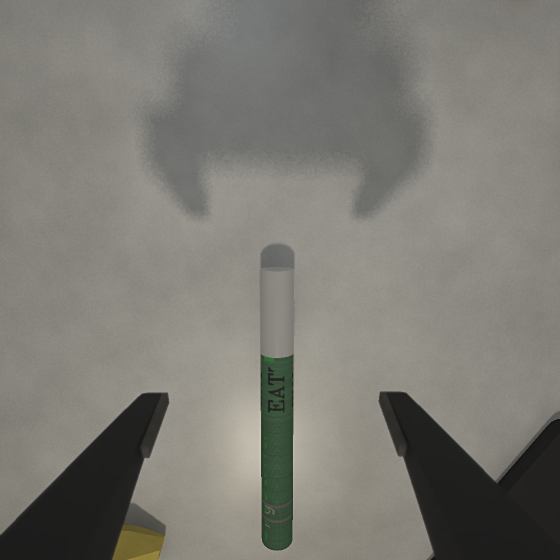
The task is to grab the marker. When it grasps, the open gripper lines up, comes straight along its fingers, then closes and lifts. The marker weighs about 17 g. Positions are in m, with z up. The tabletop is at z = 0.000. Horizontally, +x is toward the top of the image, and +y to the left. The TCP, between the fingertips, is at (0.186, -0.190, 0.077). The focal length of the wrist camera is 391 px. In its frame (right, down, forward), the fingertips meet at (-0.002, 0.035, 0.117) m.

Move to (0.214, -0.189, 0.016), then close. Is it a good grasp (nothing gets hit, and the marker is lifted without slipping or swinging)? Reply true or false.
false

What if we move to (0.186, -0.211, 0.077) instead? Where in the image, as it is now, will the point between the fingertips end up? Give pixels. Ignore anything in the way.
(345, 395)

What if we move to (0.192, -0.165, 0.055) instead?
(203, 353)

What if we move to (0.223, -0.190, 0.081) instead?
(274, 277)

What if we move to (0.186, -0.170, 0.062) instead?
(215, 377)

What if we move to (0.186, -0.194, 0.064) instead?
(286, 379)

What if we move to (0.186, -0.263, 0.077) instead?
(514, 394)

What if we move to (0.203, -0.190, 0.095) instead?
(274, 365)
